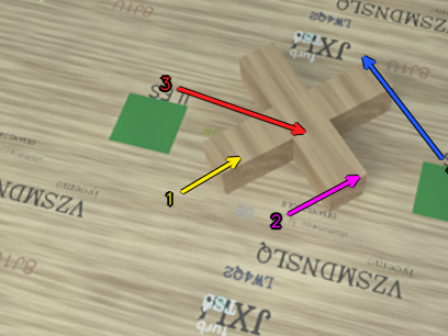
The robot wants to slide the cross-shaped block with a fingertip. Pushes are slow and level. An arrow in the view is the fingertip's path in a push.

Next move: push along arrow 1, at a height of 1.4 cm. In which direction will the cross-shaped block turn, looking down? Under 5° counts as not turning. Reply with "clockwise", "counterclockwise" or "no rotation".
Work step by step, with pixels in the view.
The push goes from (182, 191) to (238, 158).
In the view, it goes mostly right.
The center of mass is at (300, 125).
The push's line passes through the center of mass.
Pushing right, through the center of mass, slides it with almost no turn.
Answer: no rotation
